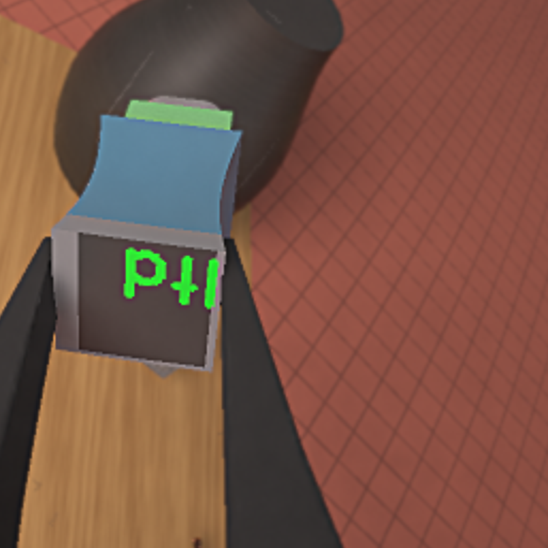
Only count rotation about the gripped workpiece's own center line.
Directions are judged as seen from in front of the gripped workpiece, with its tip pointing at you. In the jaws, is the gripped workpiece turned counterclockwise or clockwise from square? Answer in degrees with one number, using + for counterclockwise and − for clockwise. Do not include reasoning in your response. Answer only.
5
